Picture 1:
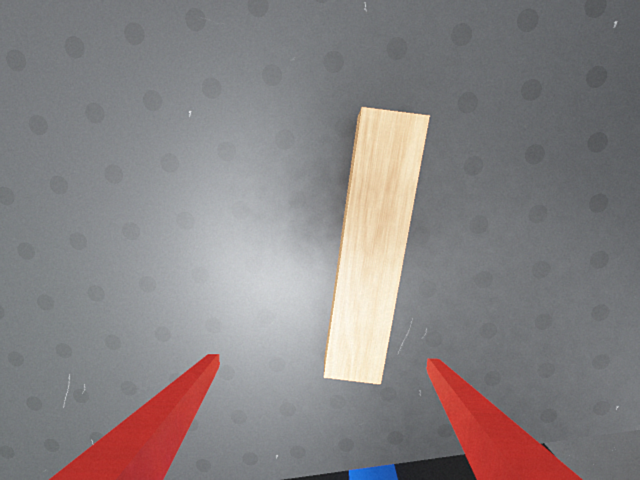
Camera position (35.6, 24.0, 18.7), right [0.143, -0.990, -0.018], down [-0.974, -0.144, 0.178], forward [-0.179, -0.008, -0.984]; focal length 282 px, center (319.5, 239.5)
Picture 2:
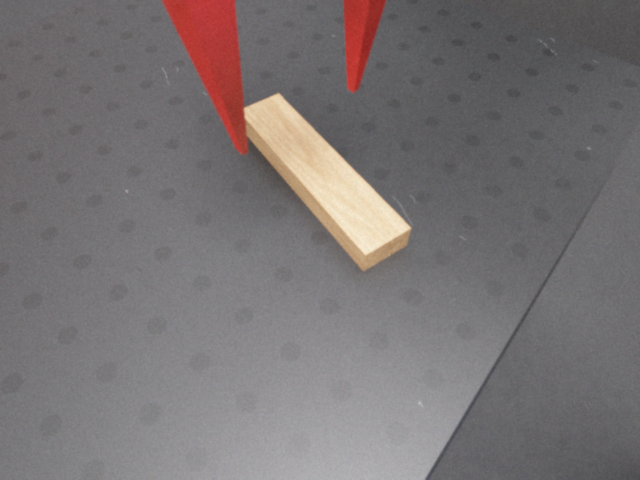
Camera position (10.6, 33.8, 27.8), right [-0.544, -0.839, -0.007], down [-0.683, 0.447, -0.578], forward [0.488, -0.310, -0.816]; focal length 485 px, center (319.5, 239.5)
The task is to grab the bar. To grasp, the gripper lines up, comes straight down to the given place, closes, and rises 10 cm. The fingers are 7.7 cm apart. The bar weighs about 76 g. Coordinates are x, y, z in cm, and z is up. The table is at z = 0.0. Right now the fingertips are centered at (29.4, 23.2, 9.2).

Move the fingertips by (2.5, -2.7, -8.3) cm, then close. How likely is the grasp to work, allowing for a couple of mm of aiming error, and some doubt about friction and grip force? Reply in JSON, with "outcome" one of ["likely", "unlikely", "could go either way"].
{"outcome": "likely"}

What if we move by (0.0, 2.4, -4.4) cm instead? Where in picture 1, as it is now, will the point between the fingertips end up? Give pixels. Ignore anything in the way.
(277, 304)

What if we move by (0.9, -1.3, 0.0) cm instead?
(361, 345)

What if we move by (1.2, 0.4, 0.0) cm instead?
(315, 329)

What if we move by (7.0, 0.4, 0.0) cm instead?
(342, 167)
